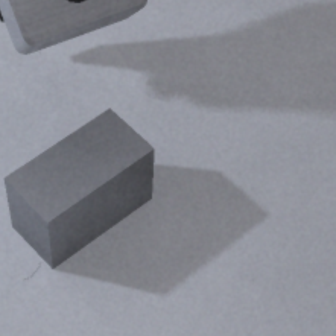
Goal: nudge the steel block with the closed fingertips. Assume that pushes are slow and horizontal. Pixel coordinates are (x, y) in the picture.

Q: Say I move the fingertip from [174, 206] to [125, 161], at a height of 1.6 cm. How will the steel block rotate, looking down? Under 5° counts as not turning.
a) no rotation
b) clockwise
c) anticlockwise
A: c
